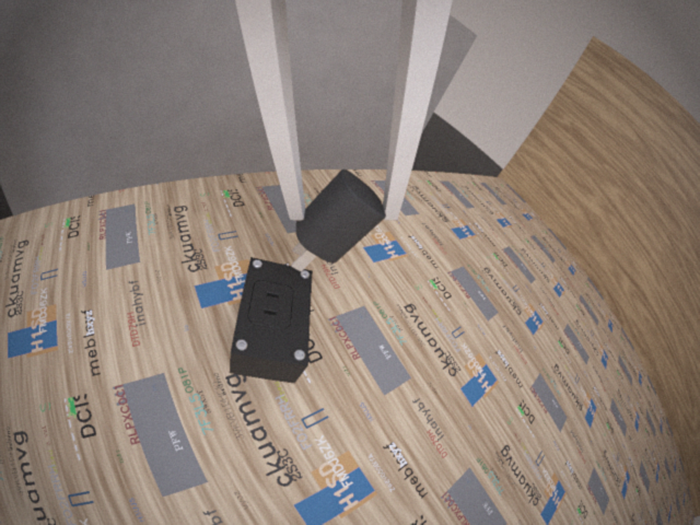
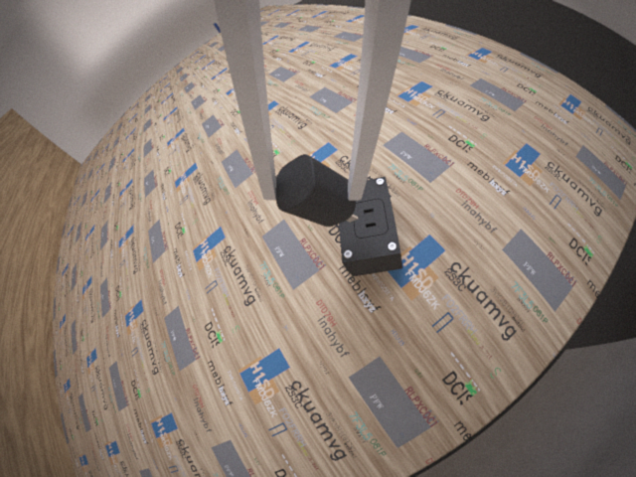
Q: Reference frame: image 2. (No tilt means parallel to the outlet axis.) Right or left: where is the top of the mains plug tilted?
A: left

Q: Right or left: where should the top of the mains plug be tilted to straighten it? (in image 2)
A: right

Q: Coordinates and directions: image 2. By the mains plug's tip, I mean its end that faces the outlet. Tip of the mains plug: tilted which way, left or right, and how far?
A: 23° to the right

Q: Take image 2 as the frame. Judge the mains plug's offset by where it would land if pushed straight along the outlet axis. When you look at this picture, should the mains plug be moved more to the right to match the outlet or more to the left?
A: right

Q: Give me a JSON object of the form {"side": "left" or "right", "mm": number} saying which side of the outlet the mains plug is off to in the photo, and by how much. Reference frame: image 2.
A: {"side": "left", "mm": 9.4}

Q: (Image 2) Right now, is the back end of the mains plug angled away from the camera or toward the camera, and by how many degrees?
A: Toward the camera, 3 degrees

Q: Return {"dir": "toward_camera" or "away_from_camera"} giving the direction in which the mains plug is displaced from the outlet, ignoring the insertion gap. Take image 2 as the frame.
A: {"dir": "toward_camera"}

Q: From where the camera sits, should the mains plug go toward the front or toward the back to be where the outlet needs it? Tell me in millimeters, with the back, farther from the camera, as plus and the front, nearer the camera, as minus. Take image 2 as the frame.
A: +8.8 mm

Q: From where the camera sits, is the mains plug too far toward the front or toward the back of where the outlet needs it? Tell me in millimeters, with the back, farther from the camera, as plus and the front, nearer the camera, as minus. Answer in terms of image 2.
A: -8.8 mm
